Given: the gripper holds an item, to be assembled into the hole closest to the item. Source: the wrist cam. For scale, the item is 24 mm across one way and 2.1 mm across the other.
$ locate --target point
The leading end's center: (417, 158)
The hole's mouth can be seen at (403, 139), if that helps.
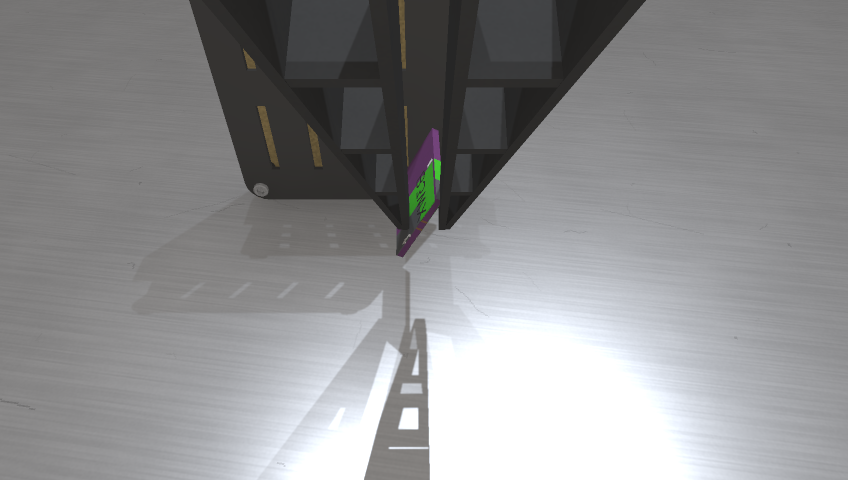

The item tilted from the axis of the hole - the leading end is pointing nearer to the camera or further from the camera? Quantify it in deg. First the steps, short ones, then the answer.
If it were straight, the item would be seen about 37° from end-on
It's seen about 37° from end-on
Its rear end leans 37 - 37 = 0°
Answer: 0°

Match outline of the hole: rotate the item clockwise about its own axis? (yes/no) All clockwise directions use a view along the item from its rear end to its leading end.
No

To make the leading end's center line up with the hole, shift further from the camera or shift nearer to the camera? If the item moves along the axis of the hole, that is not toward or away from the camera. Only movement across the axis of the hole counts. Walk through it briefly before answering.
Leading end at (417, 158), hole at (403, 139)
Gap along the axis ≈ 11.5 mm
Pushed straight in, it lands at (417, 137)
Its miss has a component of 2.9 px nearer to the camera
Scale that way ≈ 2.56 px/mm
Offset = 2.9 / 2.56 = 1.1 mm
Answer: Further

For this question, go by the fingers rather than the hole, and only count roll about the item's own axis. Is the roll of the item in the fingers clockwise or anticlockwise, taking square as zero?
Clockwise

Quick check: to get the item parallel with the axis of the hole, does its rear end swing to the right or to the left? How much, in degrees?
Left, 1°
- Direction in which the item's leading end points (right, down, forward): [-0.02, -0.71, 0.70]
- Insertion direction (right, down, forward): [0.00, -0.71, 0.70]
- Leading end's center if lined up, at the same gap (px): (402, 160)
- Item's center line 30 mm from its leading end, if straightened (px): (416, 224)
